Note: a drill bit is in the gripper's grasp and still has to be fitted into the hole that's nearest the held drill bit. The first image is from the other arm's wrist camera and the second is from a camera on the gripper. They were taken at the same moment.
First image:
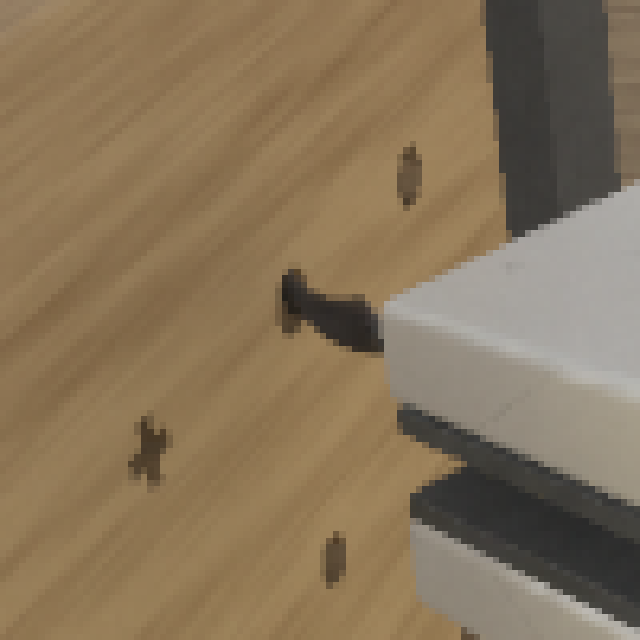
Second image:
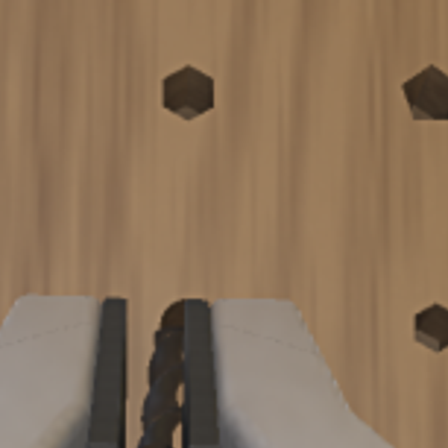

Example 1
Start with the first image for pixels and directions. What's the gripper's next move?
Swing the drill bit's back end 11.9 deg up in the image and 28.7 deg away from the camera, pivoting on its leading end. Shift the drill bit 0.5 mm down in the image and 1.4 mm away from the camera. Then push it straight in.

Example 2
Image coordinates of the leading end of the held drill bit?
[292, 293]

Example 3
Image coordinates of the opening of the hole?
[292, 301]

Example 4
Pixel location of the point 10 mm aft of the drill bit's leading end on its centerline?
[376, 332]

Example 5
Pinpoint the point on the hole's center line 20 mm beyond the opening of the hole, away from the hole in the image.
[562, 327]

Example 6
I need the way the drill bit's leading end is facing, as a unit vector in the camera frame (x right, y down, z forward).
[-0.68, -0.32, 0.66]

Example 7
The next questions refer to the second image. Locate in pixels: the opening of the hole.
[187, 325]

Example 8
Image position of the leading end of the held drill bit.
[174, 335]

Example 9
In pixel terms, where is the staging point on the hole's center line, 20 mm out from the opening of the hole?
[192, 277]

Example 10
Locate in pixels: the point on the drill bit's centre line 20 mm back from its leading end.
[163, 423]

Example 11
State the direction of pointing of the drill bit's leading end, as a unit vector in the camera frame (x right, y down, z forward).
[0.05, -0.33, 0.94]

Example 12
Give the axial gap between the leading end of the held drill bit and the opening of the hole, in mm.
0.6 mm

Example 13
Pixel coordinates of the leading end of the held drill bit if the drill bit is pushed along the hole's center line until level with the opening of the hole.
[174, 336]

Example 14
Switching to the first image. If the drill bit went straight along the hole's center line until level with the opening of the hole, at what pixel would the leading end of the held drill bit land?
[284, 292]
